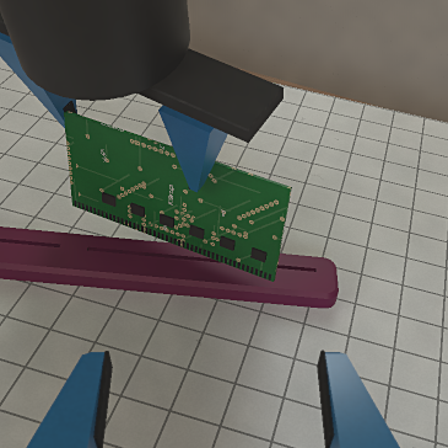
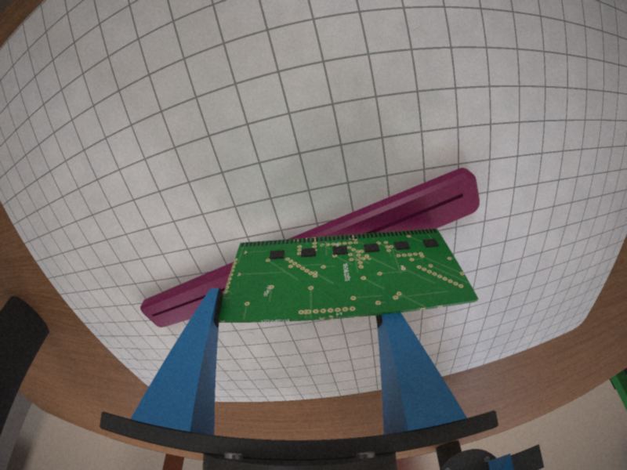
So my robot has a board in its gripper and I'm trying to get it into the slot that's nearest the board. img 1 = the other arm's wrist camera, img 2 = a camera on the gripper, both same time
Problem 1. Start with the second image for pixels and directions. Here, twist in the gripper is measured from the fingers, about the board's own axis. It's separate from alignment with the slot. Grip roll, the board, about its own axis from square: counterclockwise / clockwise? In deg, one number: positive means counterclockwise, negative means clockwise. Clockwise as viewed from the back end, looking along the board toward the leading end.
7

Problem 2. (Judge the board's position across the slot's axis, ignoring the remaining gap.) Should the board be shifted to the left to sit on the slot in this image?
No

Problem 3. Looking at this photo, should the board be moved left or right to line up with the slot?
It should be moved right.

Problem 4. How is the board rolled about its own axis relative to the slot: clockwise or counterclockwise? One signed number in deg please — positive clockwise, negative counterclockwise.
21

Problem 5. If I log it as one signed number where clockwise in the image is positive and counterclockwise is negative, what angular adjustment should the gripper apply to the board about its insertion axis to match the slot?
-21°

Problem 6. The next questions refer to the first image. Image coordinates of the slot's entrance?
(202, 259)

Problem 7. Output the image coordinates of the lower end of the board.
(169, 241)

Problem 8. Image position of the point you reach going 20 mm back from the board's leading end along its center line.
(171, 206)

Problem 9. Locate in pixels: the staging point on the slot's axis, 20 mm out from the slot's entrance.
(205, 224)

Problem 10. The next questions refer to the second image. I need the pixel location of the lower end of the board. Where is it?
(340, 236)

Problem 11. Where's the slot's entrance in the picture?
(372, 231)

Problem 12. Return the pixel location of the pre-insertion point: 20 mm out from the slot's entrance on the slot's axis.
(380, 257)

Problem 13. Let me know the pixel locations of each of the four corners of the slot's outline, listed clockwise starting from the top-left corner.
(287, 263), (459, 194), (459, 198), (289, 266)

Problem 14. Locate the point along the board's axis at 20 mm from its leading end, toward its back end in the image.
(344, 263)

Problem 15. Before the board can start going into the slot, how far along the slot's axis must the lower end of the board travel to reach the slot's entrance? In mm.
2.6 mm

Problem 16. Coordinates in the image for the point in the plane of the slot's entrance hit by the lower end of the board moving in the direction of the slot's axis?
(339, 233)

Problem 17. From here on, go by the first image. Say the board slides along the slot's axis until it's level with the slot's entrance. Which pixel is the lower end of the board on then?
(169, 246)

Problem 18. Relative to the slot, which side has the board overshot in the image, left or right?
Left

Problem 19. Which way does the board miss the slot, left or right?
left
